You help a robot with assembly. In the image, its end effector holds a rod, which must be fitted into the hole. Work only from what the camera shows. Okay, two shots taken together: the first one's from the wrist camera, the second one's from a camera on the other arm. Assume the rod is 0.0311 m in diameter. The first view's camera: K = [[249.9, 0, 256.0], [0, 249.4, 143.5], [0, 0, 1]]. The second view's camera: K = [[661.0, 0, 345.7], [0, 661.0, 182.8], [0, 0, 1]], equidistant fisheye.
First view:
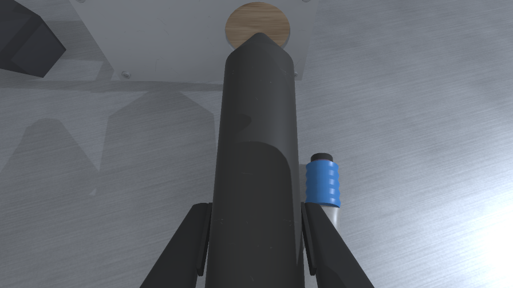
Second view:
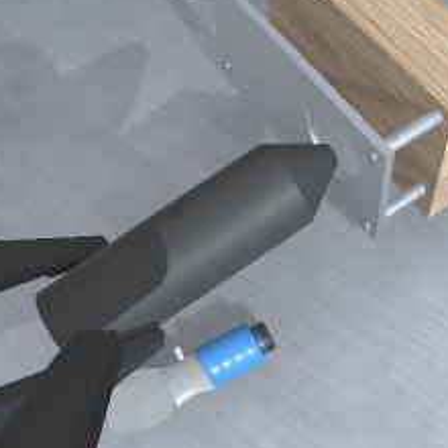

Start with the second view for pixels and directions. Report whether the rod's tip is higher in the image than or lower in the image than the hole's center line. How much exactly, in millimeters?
1.9 mm lower

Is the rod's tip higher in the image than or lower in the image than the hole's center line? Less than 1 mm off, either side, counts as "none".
Lower

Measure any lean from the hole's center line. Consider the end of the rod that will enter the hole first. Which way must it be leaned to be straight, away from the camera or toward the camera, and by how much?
Away from the camera, 7°

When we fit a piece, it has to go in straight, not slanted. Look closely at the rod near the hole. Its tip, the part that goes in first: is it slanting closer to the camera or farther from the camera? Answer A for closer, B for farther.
A

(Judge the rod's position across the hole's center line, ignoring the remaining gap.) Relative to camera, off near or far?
Far

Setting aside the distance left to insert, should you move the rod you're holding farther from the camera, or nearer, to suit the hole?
Nearer
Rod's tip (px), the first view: x=260, y=38
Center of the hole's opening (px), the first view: x=257, y=34
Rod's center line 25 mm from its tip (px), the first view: x=259, y=80
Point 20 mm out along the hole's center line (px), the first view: x=257, y=63
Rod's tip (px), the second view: x=331, y=152
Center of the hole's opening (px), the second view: x=332, y=145
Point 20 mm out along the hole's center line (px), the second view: x=282, y=176
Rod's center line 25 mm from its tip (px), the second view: x=270, y=193
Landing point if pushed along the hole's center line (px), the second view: x=334, y=151
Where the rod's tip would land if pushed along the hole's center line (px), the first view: x=260, y=37

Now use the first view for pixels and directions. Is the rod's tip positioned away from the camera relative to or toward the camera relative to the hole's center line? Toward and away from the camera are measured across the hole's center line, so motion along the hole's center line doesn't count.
Away

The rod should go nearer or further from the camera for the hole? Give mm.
Nearer, 1.8 mm.
